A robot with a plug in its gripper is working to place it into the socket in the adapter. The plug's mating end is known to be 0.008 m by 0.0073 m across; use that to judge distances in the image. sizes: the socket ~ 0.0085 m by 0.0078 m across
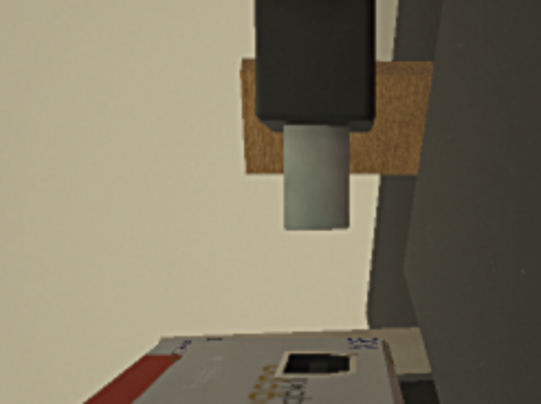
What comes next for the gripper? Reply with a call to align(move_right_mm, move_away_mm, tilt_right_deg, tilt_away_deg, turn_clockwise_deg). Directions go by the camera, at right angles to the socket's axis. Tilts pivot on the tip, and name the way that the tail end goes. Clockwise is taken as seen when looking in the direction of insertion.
align(-0.1, -0.2, 0, 0, 0)
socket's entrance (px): (318, 363)
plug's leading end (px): (318, 228)
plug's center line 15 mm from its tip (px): (318, 101)
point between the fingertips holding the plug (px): (307, 4)
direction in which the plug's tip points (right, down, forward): [0.00, 1.00, 0.04]
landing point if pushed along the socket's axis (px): (319, 363)
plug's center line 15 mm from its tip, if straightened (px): (318, 101)
